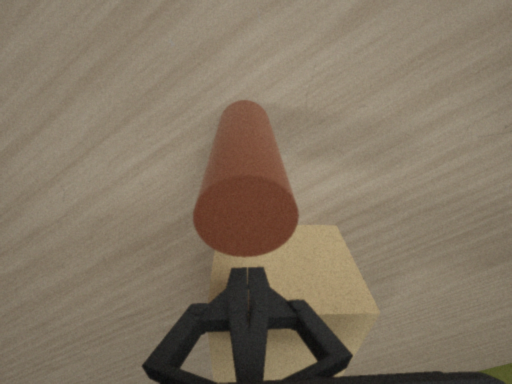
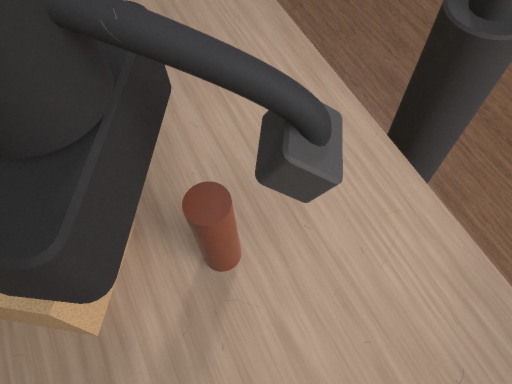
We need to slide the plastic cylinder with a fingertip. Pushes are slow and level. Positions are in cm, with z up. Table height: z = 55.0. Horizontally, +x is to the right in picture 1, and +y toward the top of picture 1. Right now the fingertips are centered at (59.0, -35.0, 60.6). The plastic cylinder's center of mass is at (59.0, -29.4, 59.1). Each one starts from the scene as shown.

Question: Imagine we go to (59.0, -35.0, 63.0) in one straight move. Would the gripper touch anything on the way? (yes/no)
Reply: no

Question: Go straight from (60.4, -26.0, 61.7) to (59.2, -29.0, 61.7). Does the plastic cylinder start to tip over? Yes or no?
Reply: Yes
